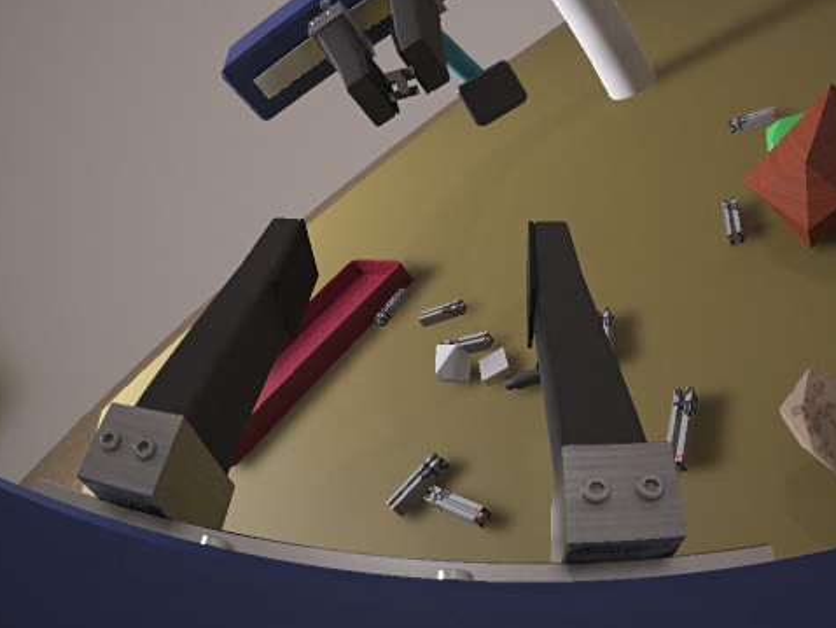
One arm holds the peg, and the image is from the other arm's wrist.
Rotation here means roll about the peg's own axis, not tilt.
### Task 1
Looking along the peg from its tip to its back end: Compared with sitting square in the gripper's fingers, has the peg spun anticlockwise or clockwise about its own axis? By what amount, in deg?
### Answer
18° clockwise
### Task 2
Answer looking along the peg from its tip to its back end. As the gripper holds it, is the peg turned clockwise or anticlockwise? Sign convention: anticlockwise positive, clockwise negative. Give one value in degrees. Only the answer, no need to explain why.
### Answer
-18
